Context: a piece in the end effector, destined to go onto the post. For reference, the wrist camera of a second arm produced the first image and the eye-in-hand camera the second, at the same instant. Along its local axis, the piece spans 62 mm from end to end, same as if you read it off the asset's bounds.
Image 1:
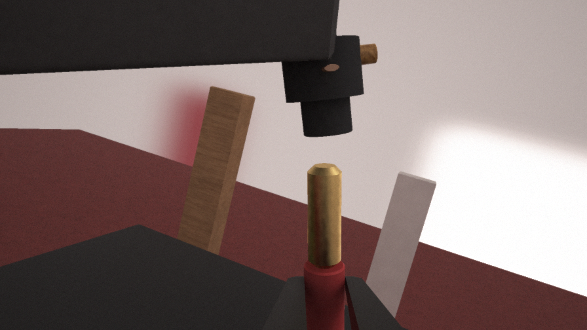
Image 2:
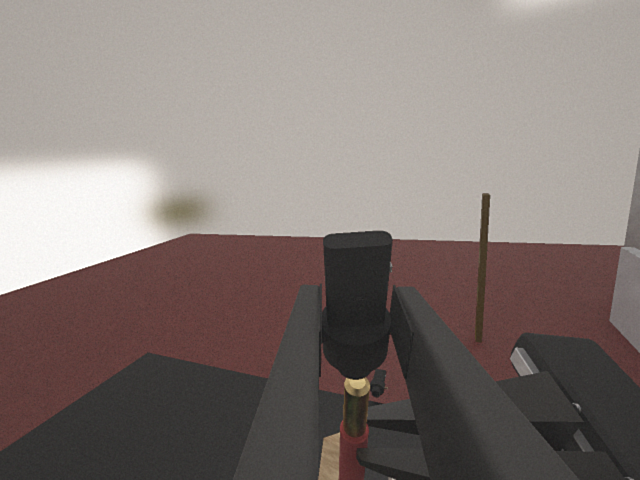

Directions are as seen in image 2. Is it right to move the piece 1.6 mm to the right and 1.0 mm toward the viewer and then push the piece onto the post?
Not yet. Swing the piece's tail end 6° away from the viewer, pivoting on its leading end. Then make that move, and guide it straight on.
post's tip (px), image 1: [324, 165]
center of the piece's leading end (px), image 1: [328, 133]
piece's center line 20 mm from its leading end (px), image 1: [321, 67]
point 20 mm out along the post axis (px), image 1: [324, 100]
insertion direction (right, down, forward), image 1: [0.01, 0.98, 0.21]
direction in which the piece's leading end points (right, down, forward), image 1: [0.11, 0.98, 0.18]
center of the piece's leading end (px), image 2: [354, 363]
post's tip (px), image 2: [357, 381]
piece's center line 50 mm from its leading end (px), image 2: [356, 269]
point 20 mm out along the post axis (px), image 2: [359, 348]
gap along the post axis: 9.9 mm
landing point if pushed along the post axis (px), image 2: [353, 379]
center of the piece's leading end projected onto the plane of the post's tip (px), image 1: [328, 164]
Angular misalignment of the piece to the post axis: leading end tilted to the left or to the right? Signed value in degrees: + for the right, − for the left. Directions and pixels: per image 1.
6
